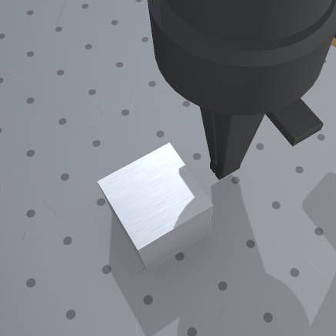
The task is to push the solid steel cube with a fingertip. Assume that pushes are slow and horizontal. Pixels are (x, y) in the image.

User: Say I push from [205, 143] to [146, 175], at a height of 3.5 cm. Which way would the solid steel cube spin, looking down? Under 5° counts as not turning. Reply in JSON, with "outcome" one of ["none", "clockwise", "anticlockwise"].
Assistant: {"outcome": "anticlockwise"}
